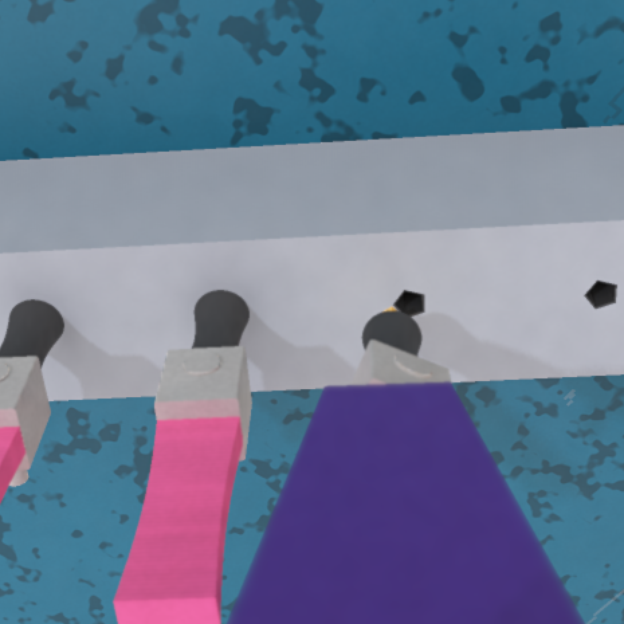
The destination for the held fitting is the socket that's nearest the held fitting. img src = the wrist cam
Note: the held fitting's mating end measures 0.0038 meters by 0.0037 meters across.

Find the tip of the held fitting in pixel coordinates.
[390, 318]

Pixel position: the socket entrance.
[410, 304]

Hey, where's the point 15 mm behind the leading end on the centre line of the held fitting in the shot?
[393, 357]

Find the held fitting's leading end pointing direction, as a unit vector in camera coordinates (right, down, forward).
[0.04, -0.32, 0.95]

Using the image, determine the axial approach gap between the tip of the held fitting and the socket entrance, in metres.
0.004 m

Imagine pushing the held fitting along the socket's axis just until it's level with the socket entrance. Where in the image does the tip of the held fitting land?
[389, 305]

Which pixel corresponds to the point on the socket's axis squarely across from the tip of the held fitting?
[411, 317]

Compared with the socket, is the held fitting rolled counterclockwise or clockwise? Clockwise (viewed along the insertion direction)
clockwise

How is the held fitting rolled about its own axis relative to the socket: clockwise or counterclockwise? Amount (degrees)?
clockwise, 25.2°

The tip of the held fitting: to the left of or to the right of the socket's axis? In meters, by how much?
left, 0.003 m

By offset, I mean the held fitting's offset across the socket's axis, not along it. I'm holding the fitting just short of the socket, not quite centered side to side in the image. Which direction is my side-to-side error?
Leftward.

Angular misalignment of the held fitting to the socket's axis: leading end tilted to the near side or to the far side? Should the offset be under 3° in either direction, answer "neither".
far side
